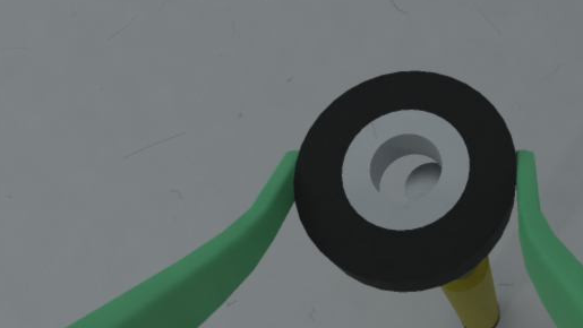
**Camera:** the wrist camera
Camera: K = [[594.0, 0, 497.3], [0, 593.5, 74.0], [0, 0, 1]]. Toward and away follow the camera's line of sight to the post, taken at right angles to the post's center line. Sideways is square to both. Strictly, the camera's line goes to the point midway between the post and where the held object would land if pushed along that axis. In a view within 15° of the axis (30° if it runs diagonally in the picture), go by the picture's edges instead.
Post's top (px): [430, 187]
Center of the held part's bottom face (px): [413, 185]
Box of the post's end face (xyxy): [404, 162, 457, 213]
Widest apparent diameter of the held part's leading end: 210 px
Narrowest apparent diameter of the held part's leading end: 193 px
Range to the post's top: 10.8 cm
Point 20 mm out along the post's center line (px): [413, 141]
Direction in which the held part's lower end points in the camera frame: [0.00, 0.49, 0.87]
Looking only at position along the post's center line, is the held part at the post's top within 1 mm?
Yes
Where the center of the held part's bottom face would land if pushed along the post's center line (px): [413, 186]
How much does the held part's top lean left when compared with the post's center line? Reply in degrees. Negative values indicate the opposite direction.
-1
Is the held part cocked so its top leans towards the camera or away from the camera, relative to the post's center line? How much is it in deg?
Towards, 1°
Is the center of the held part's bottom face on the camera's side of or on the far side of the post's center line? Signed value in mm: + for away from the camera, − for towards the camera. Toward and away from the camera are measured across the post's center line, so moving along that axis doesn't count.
+1.4
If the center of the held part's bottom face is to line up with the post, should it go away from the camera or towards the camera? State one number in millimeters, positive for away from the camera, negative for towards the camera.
-1.4
